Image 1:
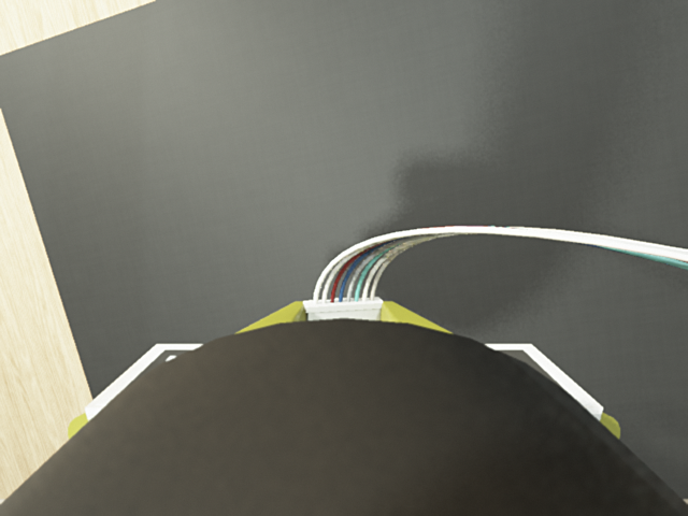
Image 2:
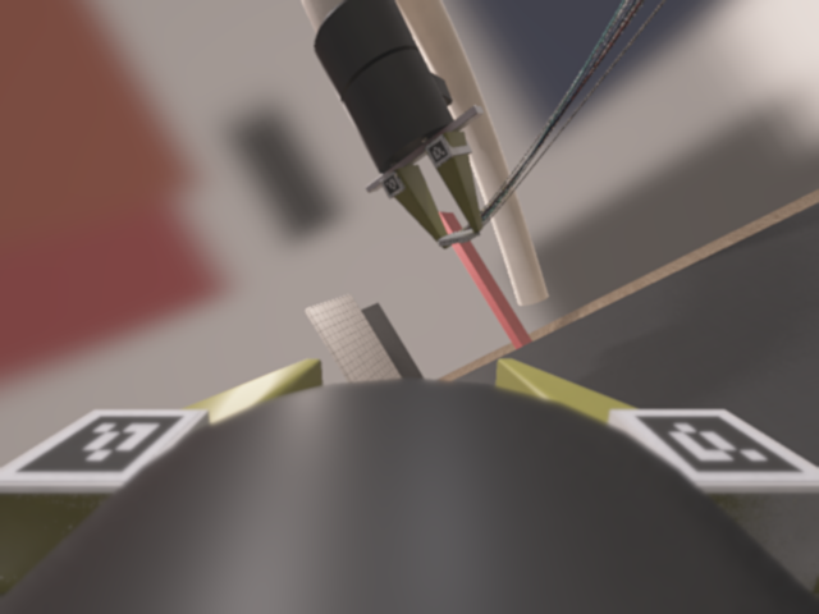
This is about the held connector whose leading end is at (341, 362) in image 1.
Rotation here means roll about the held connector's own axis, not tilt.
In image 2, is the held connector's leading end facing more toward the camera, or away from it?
Toward

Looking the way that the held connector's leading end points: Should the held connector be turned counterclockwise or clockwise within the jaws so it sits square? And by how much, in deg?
16° clockwise

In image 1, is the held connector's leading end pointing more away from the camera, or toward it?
Away

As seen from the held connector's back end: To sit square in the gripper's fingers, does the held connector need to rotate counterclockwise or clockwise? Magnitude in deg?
16° clockwise
